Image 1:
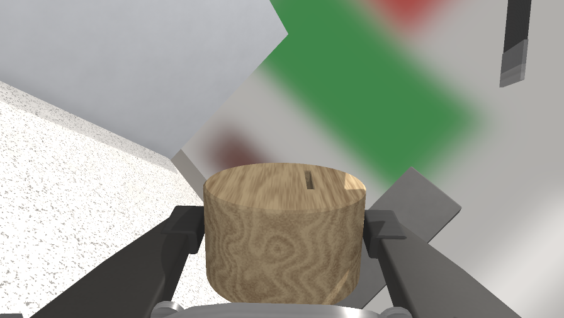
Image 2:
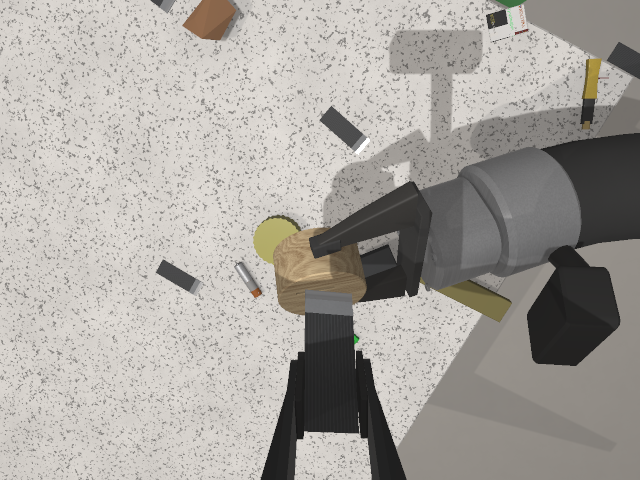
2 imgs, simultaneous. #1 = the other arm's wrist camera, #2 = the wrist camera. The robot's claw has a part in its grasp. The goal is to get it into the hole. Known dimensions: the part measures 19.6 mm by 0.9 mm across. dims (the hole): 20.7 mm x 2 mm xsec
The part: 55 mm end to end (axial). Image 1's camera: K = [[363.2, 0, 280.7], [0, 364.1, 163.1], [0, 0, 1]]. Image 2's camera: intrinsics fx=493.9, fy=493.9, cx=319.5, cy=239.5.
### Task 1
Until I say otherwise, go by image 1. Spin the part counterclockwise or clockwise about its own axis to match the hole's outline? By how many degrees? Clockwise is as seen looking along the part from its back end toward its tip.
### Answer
Counterclockwise, 17°

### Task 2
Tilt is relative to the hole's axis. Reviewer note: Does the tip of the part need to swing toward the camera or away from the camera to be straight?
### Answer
The tip needs to swing 8° away from the camera.

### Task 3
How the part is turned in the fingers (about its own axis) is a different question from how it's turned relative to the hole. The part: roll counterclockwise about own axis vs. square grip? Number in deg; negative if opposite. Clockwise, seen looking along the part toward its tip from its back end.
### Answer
-13
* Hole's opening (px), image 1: (308, 179)
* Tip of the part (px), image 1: (510, 83)
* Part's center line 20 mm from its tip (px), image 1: (517, 9)
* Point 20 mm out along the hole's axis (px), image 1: (311, 116)
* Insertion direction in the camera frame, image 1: [-0.02, 0.97, 0.24]
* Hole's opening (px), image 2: (315, 290)
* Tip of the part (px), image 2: (328, 292)
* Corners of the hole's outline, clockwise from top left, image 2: (296, 293), (334, 286), (334, 288), (297, 294)
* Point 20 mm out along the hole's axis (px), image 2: (321, 324)
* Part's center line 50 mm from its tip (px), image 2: (331, 417)
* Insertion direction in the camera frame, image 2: [-0.15, -0.82, 0.55]
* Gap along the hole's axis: 30.8 mm
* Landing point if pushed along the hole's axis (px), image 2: (317, 231)
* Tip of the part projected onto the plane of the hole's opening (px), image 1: (493, 188)
